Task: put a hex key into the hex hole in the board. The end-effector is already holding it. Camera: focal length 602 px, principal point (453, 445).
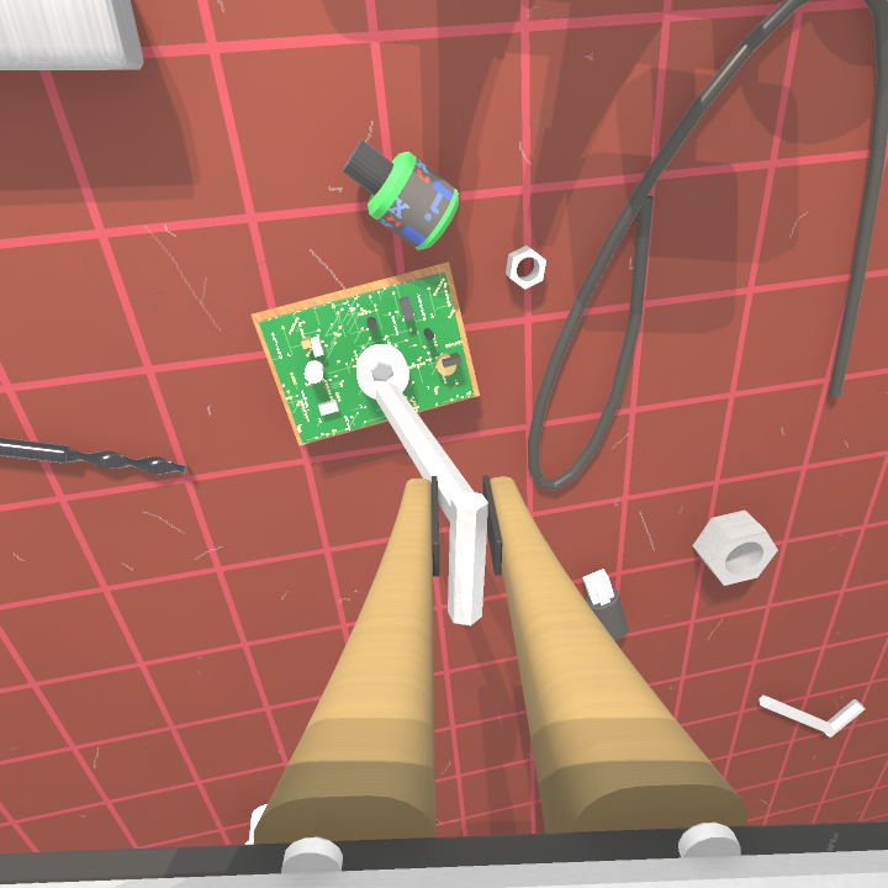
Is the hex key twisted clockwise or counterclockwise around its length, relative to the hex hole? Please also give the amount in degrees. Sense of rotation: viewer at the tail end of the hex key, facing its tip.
14° clockwise

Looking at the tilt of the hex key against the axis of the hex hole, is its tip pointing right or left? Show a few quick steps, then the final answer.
Tip at (386, 392)
50 mm back along its center line: (431, 460)
If it were straight, that would be at (396, 445)
The difference has a component of 35.2 px right
At about 3.94 px/mm, that's 35.2 / 3.94 = 8.9 mm
Its tail end leans asin(8.9 / 50) = 10° that way, so its tip points left
Answer: Left

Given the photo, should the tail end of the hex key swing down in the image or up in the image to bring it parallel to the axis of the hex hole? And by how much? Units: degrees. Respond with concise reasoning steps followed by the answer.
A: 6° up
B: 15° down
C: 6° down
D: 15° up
Tip at (386, 392)
50 mm back along its center line: (431, 460)
If it were straight, that would be at (396, 445)
The difference has a component of 17.6 px down in the image
At about 3.67 px/mm, that's 17.6 / 3.67 = 4.8 mm
Its tail end leans asin(4.8 / 50) = 6° that way, so its tip points up in the image
Answer: A
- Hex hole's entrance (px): (383, 375)
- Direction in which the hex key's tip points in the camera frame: [-0.32, -0.42, 0.85]
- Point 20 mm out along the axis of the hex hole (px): (385, 390)

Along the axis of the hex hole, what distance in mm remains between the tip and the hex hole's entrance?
Hard to tell when looking along the axis: probably 6 to 28 mm. A look from the side would settle it.
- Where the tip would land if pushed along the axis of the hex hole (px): (383, 377)
